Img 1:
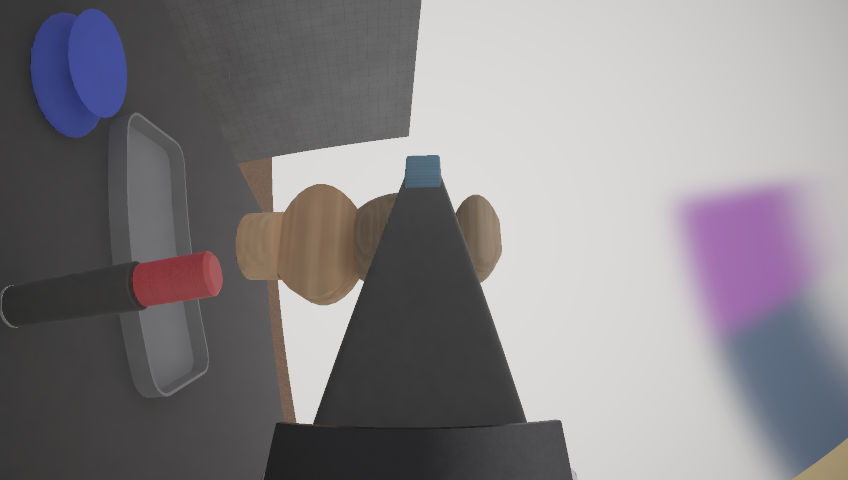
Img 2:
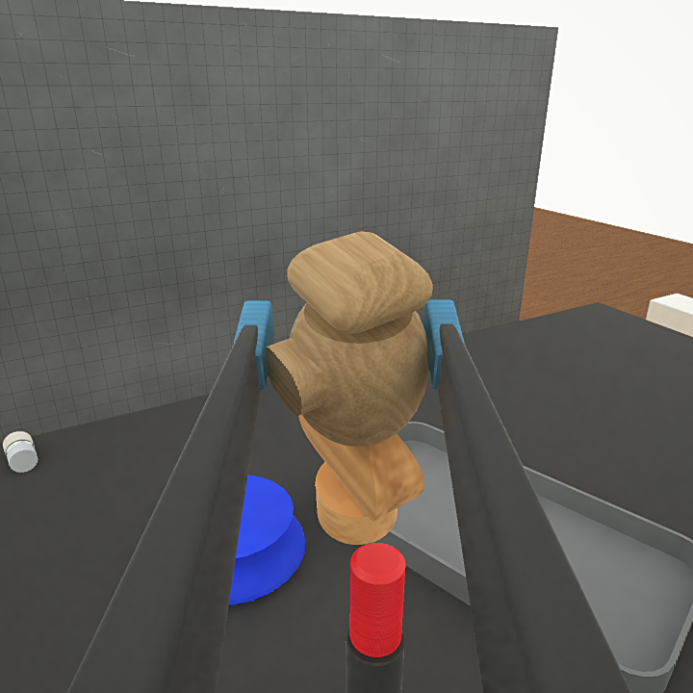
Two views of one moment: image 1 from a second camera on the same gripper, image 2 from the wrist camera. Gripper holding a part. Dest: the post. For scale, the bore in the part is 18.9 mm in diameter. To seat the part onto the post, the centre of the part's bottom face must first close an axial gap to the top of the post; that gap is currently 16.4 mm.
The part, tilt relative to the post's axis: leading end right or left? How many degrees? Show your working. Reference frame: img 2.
Leading end at (357, 510)
50 mm back along its center line: (357, 394)
If it were straight, that would be at (358, 370)
The difference has a component of 0.4 px right
At about 3.64 px/mm, that's 0.4 / 3.64 = 0.1 mm
Its tail end leans asin(0.1 / 50) = 0° that way
Answer: 0 degrees

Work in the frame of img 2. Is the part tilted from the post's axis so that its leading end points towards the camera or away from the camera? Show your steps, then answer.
If it were straight, the part would be seen about 49° from end-on
It's seen about 36° from end-on
Its tail end leans 49 - 36 = 13° towards the camera, so its leading end points away from the camera
Answer: Away

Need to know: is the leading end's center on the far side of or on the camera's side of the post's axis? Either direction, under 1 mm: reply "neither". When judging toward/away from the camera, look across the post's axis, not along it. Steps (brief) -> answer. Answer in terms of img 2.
Img 2: leading end at (357, 510), post at (378, 558)
Img 1: leading end at (250, 246), post at (216, 272)
Let g be the gap along the axis, d the offset away from img 2's camera, and s the offset to the right in img 2
s ≈ -7.0 mm
In img 2 it looks 14.1 mm out along the axis: 0.71 g + 0.7 d + 0.02 s = 14.1
In img 1 it looks 15.0 mm out along the axis: 0.94 g + 0.29 d + 0.21 s = 15.0
Solving: g = 16.4 mm, d = 3.7 mm
Answer: Far side

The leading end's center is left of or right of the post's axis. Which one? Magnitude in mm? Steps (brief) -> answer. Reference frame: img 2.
Leading end at (357, 510), post at (378, 558)
Gap along the axis ≈ 16.4 mm
Pushed straight on, it lands at (356, 549)
Its miss has a component of 21.5 px left
Scale that way ≈ 3.05 px/mm
Offset = 21.5 / 3.05 = 7.0 mm
Answer: Left, 7.0 mm

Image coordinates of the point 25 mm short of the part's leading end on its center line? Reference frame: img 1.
(310, 245)

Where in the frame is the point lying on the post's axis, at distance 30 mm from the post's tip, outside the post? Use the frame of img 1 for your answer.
(287, 261)

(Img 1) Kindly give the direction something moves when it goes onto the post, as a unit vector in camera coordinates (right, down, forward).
[-0.97, 0.16, -0.16]

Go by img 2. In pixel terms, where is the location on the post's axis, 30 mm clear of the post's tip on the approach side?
(380, 483)

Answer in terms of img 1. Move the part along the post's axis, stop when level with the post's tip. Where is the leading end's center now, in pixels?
(212, 253)

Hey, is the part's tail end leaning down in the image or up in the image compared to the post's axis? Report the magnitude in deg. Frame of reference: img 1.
Down, 8 degrees

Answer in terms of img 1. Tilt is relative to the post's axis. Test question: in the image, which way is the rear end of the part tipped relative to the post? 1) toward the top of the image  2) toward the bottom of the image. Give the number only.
2

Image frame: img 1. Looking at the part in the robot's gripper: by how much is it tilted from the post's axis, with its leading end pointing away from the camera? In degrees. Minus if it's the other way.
+11

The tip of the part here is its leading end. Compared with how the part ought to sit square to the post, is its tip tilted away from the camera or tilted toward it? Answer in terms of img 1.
Away from the camera
